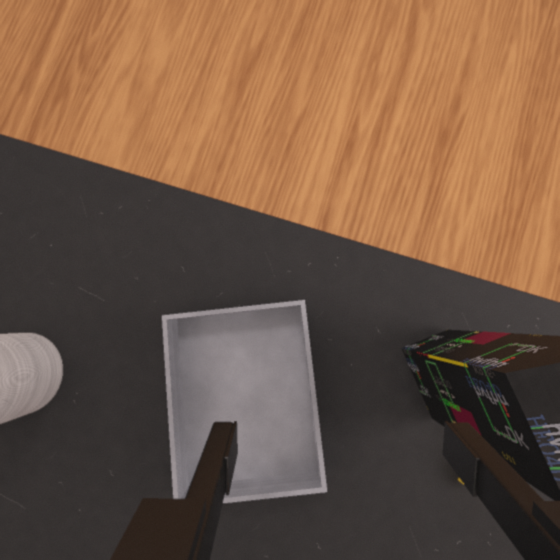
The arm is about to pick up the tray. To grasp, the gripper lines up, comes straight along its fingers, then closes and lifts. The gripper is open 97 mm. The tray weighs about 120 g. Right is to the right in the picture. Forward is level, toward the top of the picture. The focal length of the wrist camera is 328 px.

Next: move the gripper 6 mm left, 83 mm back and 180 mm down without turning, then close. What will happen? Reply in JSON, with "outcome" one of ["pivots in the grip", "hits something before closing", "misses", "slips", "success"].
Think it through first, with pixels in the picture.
Open fingertips: [255, 460] and [354, 461]
Their height above the table: -11 mm
Way in: a finger hits the tray at [239, 501].
Answer: {"outcome": "hits something before closing"}

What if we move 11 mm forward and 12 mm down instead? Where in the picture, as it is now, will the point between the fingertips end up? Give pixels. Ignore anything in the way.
[335, 406]

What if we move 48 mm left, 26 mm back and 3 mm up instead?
[236, 499]

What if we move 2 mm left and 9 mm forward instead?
[334, 417]

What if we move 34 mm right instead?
[413, 437]
